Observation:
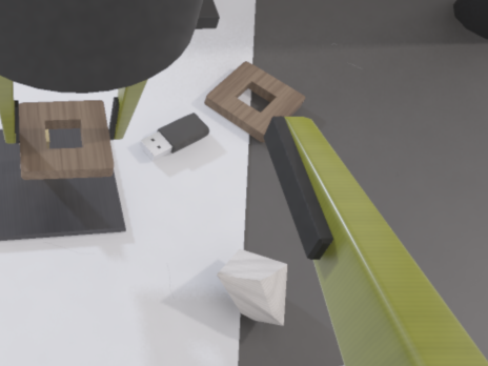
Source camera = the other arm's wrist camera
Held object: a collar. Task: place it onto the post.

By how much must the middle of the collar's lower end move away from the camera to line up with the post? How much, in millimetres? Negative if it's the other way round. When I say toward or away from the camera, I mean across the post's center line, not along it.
14.0
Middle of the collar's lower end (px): (63, 142)
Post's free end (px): (41, 135)
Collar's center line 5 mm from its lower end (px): (64, 135)
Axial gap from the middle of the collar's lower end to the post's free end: 14.3 mm
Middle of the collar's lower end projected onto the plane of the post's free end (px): (61, 161)
